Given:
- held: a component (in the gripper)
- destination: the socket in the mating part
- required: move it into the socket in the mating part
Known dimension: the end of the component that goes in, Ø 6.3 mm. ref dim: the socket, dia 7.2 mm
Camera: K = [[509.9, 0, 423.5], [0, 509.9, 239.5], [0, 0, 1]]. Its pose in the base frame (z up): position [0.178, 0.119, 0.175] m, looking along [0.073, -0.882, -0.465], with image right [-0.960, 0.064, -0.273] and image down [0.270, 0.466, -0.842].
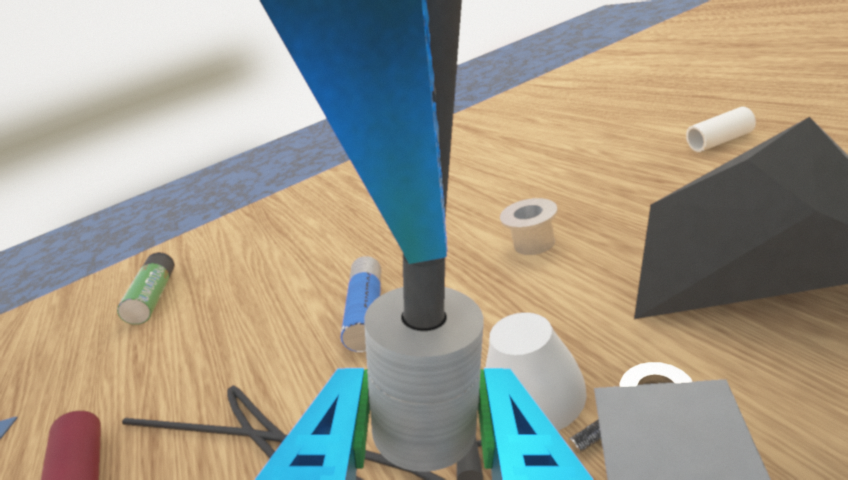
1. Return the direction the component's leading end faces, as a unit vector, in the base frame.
[0.27, 0.00, -0.96]

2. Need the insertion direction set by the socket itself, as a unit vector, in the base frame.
[0.27, 0.00, -0.96]

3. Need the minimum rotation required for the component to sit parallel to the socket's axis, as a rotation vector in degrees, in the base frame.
[0, 0, 0]

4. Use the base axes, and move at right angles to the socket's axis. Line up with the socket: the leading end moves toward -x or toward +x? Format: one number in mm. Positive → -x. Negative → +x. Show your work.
Move to the right ≈ 0.0 mm, along [-0.96, 0.06, -0.27]
Move away from the viewer ≈ 0.0 mm, along [-0.06, -1.00, -0.02]
x: 0.0 × -0.96 + 0.0 × -0.06 = 0.0 mm
=> 0.0
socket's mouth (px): (423, 316)
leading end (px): (423, 316)
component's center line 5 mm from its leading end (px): (423, 288)
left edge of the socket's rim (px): (400, 316)
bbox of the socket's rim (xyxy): [400, 303, 447, 331]
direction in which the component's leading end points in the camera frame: [0.00, 0.88, 0.47]
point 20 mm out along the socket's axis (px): (423, 197)
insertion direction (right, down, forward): [0.00, 0.88, 0.47]

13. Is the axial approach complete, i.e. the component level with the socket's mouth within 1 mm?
yes
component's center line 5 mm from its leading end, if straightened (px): (423, 288)
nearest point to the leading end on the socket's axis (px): (423, 316)
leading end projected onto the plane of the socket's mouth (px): (423, 316)
